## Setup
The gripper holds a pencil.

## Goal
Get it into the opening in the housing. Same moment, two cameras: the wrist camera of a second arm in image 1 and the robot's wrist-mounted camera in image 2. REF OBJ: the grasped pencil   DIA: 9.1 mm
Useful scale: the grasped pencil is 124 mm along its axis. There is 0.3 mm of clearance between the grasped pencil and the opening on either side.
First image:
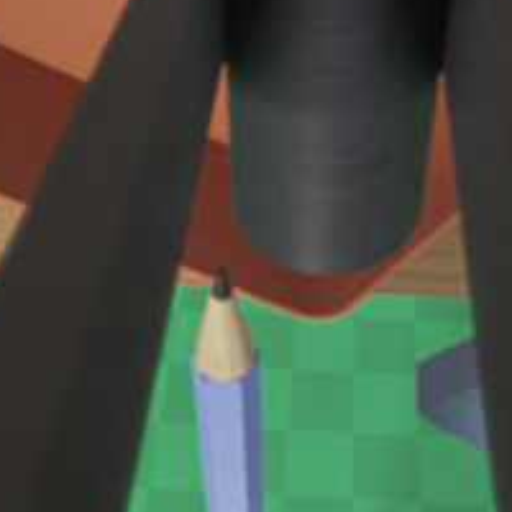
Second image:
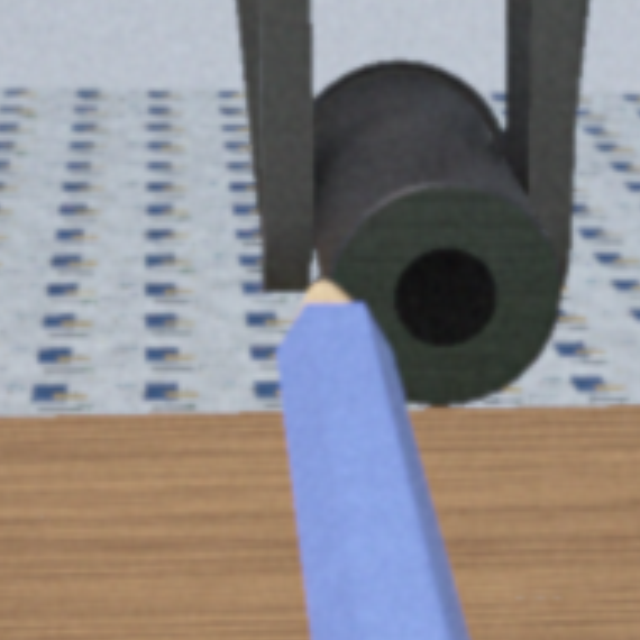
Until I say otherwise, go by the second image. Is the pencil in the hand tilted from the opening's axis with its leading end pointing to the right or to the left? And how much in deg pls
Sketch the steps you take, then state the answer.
Leading end at (319, 280)
50 mm back along its center line: (366, 516)
If it were straight, that would be at (366, 516)
The difference has a component of 0.0 px to the left
At about 15.38 px/mm, that's 0.0 / 15.38 = 0.0 mm
Its back end leans asin(0.0 / 50) = 0° that way
Answer: 0°
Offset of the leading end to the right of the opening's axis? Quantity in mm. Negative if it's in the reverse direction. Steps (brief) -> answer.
Leading end at (319, 280), opening at (445, 297)
Gap along the axis ≈ 8.9 mm
Pushed straight in, it lands at (313, 250)
Its miss has a component of 113.5 px to the left
Scale that way ≈ 10.9 px/mm
Offset = 113.5 / 10.9 = 10.4 mm
Answer: -10.4
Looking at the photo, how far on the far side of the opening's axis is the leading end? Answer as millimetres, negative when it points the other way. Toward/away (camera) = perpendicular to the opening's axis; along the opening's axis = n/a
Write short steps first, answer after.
The second image: leading end at (319, 280), opening at (445, 297)
The first image: leading end at (220, 270), opening at (327, 196)
Let g be the gap along the axis, d the offset away from the second image's camera, and s the offset to the right in the second image
s ≈ -10.4 mm
In the second image it looks -5.2 mm out along the axis: 0.34 g + 0.94 d + 0.08 s = -5.2
In the first image it looks 9.2 mm out along the axis: 0.63 g - 0.75 d + 0.22 s = 9.2
Solving: g = 8.9 mm, d = -7.9 mm
Answer: -7.9
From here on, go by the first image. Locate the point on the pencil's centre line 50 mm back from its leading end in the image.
(233, 468)
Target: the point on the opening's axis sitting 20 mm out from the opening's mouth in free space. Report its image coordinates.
(322, 295)
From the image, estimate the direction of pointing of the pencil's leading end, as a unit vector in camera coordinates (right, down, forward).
[0.03, -0.76, -0.64]
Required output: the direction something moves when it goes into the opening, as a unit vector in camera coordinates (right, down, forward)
[0.03, -0.76, -0.64]
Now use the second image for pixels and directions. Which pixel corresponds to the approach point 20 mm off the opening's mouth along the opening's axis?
(473, 373)
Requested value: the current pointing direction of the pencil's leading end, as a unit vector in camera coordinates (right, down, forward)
[-0.16, -0.39, 0.91]
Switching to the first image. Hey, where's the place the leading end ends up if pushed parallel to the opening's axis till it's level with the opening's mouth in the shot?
(217, 223)
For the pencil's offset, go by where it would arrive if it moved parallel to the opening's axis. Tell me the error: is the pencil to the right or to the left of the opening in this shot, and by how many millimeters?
To the left, 12.6 millimeters
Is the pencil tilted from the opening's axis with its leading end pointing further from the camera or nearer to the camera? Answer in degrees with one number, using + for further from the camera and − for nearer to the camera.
0
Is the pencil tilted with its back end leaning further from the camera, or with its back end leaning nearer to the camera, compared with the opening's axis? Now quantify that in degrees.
0°
